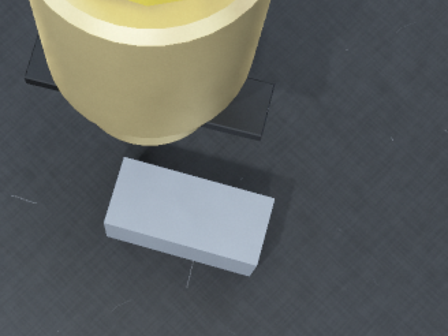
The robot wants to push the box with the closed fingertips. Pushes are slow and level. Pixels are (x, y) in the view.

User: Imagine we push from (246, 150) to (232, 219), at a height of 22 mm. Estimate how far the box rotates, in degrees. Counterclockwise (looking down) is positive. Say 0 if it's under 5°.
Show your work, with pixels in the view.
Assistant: In the view, it goes mostly down.
The center of mass is at (188, 218). Projected to the push's height, it's at (189, 213).
The push's line passes right of the center of mass.
Pushing down, right of the center of mass, turns it clockwise.
Answer: -20
